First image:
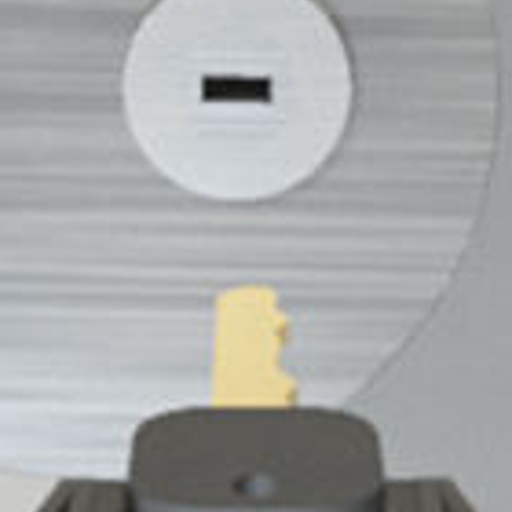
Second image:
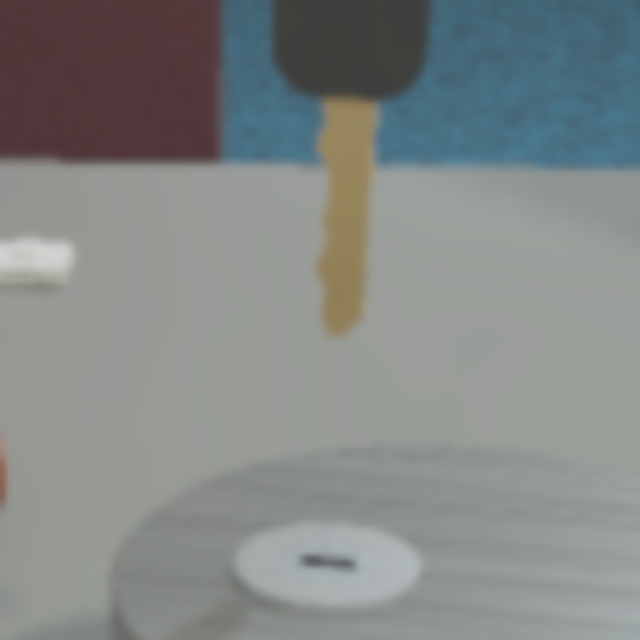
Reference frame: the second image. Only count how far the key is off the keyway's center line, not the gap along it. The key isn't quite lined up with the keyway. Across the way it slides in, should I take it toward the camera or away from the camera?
toward
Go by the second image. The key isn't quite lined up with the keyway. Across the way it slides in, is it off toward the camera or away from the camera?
away
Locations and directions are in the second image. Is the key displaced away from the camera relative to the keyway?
Yes
